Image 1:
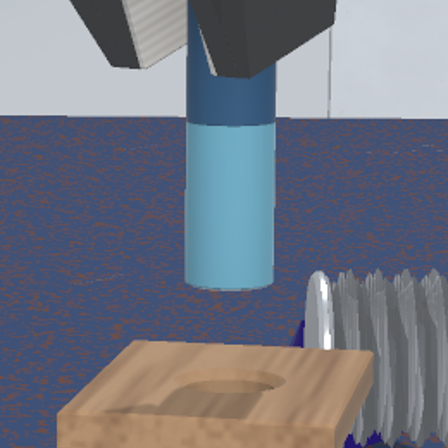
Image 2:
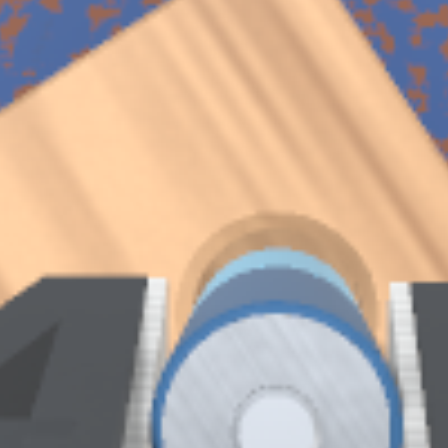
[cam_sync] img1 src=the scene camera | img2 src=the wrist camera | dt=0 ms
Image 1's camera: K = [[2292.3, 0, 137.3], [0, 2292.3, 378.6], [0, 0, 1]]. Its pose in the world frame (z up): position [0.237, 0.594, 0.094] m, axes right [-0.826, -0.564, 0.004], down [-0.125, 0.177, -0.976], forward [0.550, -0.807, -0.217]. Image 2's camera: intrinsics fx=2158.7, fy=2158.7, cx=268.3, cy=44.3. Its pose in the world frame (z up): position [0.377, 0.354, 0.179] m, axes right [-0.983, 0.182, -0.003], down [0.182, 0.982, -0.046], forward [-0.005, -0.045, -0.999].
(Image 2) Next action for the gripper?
It's lined up and straight, so push it straight in.
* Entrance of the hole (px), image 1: (229, 380)
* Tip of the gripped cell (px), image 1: (229, 283)
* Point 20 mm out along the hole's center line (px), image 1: (231, 215)
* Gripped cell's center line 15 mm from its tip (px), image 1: (230, 158)
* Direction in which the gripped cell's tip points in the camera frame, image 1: [0.00, 0.98, 0.22]
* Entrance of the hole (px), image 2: (276, 313)
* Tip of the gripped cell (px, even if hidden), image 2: (277, 333)
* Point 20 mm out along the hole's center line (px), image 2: (277, 341)
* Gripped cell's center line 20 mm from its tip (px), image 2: (276, 367)
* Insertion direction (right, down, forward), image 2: [0.00, 0.05, 1.00]
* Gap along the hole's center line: 12 mm
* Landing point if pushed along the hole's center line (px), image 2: (277, 318)
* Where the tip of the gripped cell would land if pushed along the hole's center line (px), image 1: (227, 380)
